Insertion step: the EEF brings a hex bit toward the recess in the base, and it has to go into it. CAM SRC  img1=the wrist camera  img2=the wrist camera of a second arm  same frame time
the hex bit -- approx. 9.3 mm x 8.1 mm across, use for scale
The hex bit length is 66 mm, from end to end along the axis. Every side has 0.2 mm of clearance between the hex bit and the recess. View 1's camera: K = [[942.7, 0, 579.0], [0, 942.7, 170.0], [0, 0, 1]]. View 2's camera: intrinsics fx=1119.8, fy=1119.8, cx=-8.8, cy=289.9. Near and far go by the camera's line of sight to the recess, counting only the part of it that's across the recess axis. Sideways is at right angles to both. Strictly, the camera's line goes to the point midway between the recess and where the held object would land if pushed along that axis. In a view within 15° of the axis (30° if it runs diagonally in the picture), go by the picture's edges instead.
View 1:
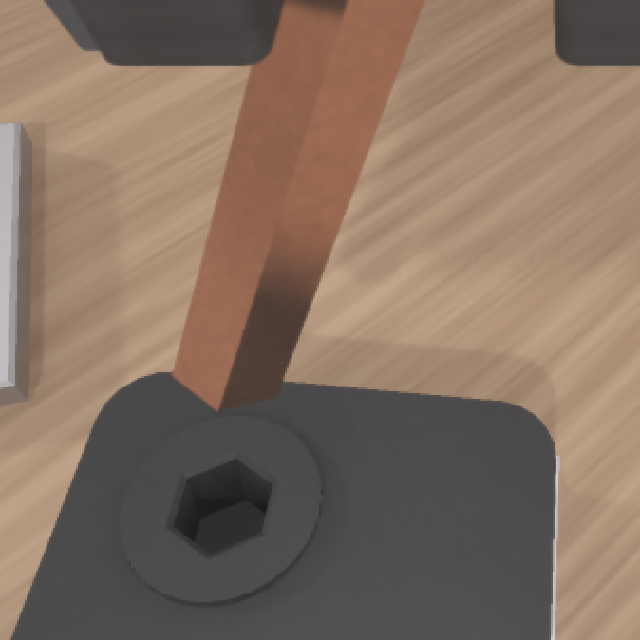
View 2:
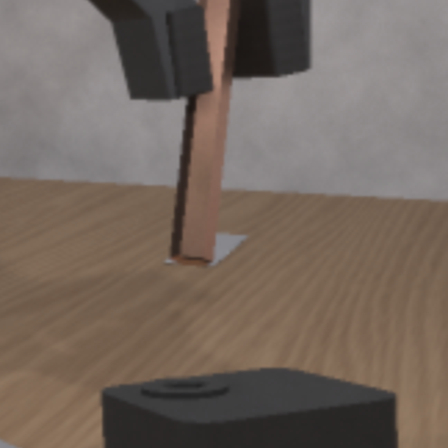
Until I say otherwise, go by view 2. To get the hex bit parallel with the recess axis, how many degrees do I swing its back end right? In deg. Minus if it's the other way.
-8

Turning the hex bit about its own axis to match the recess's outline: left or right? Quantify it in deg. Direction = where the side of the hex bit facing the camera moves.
1° left

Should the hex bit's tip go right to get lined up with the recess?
no

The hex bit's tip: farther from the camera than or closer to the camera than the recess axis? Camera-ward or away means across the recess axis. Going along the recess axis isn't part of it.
farther

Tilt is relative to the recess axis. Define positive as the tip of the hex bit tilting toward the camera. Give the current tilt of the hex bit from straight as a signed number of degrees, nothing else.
15

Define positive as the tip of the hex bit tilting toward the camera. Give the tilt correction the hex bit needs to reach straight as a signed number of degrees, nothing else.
-15
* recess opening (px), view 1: (223, 502)
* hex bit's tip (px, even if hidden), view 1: (230, 367)
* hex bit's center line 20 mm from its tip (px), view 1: (285, 194)
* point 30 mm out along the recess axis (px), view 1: (180, 347)
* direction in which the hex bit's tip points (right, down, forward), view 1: [-0.40, 0.72, 0.57]
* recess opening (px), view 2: (184, 384)
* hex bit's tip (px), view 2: (191, 262)
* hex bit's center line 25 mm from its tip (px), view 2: (202, 149)
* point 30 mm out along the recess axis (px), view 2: (179, 244)
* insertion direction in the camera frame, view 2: [0.05, 0.99, 0.09]
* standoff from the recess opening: 26.0 mm
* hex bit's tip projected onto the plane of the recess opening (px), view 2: (195, 382)
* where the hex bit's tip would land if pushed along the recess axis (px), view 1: (257, 496)
